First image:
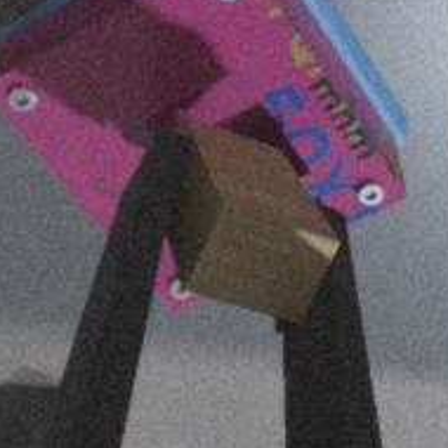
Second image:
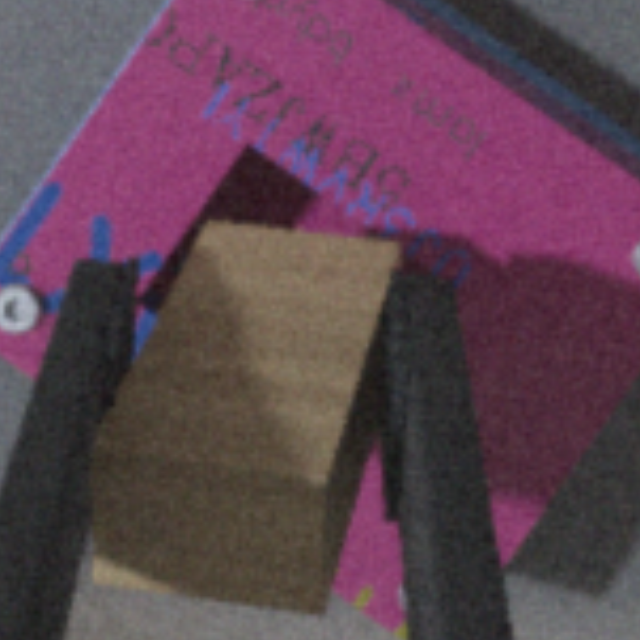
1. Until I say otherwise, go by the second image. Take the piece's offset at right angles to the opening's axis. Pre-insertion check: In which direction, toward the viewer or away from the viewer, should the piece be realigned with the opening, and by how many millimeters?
Away from the viewer, 2.1 mm
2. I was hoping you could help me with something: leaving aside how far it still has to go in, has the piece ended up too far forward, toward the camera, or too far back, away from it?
forward
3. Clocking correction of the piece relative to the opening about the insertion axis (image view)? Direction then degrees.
CW 31 deg
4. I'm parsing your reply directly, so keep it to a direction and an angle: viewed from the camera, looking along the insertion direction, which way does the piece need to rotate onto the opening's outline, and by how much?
clockwise 31°
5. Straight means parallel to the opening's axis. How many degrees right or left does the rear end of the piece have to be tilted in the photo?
2° right.
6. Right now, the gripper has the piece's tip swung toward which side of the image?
Right
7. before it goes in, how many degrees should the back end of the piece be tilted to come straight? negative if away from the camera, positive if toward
+19°
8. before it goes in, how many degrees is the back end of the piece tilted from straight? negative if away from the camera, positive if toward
-19°
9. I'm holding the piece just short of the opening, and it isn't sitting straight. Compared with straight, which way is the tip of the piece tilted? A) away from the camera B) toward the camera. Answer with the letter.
B
